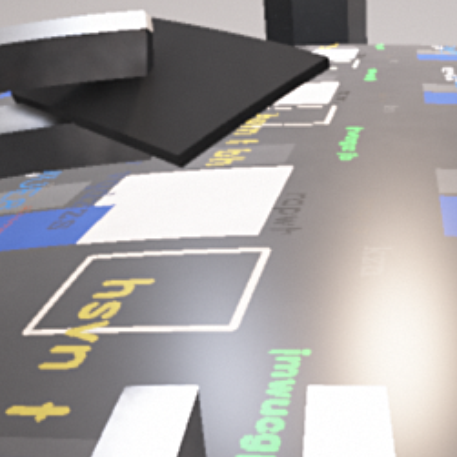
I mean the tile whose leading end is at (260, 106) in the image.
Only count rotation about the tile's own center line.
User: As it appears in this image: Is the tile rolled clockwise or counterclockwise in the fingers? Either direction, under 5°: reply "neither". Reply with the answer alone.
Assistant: Counterclockwise
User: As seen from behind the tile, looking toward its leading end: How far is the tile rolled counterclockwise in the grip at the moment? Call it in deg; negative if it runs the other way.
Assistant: -18
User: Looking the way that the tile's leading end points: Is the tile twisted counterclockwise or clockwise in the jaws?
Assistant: Clockwise
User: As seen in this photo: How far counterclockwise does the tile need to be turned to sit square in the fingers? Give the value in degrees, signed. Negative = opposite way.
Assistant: -18
